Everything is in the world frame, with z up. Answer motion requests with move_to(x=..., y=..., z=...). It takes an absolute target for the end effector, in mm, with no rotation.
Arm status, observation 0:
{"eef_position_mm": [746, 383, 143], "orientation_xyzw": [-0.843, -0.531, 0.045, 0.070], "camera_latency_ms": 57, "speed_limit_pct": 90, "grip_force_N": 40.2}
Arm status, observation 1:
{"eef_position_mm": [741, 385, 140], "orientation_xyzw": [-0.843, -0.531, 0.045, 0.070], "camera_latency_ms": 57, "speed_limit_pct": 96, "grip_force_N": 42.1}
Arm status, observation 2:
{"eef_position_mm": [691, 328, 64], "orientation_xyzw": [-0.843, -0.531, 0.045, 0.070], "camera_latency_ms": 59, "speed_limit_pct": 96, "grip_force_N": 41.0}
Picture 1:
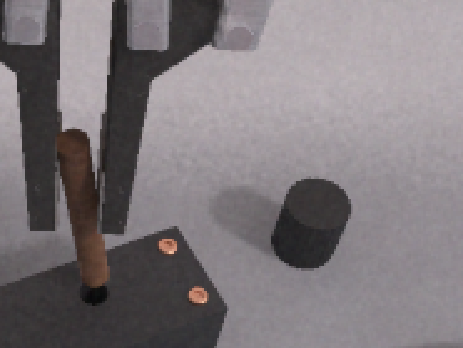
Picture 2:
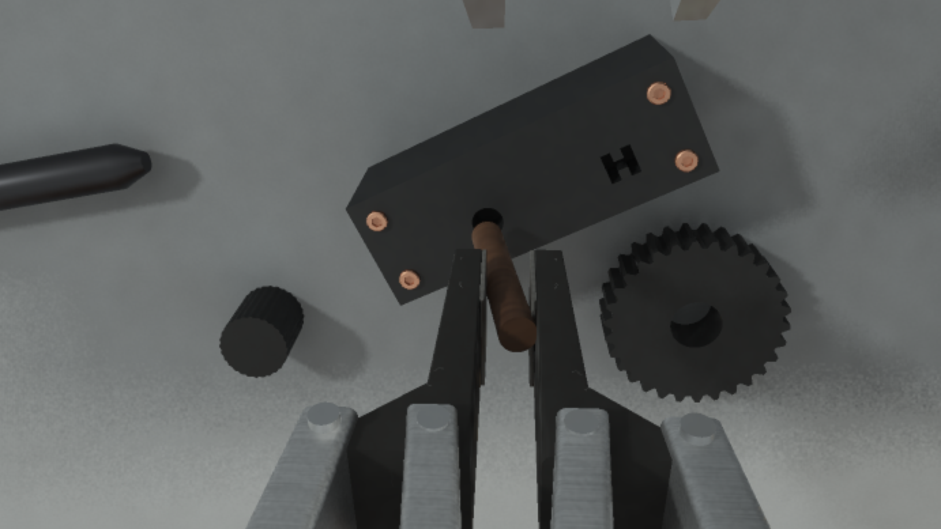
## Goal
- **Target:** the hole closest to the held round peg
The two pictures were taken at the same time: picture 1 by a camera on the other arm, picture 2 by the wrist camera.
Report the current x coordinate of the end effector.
691
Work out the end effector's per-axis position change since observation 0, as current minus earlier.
[-55, -55, -79]
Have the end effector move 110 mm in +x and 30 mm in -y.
move_to(x=801, y=298, z=64)
